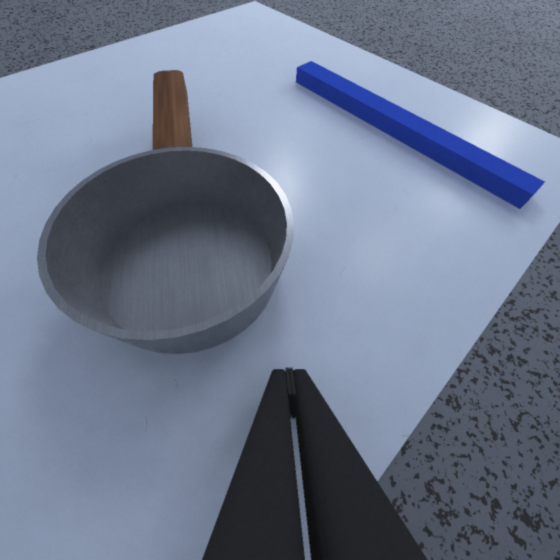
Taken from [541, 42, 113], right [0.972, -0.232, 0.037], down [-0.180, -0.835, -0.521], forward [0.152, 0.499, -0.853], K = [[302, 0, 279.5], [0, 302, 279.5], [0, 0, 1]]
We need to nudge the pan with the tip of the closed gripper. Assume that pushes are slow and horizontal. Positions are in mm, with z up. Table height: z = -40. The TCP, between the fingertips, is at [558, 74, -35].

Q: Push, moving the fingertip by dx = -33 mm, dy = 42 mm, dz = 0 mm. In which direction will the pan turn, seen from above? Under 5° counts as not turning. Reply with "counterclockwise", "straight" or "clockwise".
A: clockwise

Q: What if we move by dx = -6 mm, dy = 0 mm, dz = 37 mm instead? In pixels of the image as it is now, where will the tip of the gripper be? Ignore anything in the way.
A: [280, 357]
